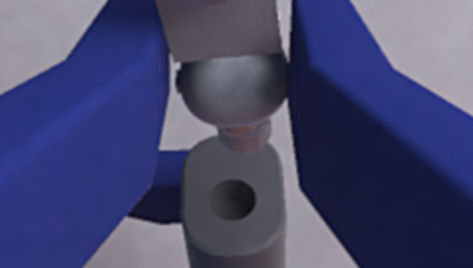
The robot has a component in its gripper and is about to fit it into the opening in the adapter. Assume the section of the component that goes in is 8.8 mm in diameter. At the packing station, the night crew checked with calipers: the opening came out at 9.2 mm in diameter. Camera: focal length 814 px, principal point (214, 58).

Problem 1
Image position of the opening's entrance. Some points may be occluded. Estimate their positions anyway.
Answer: (232, 199)

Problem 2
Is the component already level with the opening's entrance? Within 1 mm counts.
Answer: no

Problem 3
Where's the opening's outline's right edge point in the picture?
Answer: (256, 198)

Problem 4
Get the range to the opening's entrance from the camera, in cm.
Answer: 15.5 cm

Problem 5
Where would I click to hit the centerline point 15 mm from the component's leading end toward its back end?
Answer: (234, 75)

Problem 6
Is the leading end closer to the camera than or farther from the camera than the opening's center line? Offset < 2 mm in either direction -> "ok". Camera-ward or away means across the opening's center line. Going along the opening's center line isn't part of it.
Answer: closer

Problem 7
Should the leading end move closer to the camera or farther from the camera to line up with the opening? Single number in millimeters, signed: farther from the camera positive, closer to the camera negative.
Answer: 2

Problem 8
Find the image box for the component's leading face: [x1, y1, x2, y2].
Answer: [220, 110, 270, 153]

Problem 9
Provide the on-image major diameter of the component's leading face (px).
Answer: 51

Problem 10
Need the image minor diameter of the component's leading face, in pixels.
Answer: 42

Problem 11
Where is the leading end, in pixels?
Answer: (245, 131)

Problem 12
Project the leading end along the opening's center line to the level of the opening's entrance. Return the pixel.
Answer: (249, 209)

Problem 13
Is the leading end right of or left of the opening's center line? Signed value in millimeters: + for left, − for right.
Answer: -3

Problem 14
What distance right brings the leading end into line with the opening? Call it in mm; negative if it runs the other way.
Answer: -3

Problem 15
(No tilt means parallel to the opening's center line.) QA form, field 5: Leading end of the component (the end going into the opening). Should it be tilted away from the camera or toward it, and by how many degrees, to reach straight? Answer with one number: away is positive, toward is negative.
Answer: -3°

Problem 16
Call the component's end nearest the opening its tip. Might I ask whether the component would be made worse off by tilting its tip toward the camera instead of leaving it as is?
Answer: No

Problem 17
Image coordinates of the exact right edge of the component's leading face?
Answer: (270, 128)

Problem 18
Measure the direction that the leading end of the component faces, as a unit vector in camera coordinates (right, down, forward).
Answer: [0.14, 0.63, 0.77]

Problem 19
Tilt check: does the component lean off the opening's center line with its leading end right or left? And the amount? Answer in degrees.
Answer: 5° right
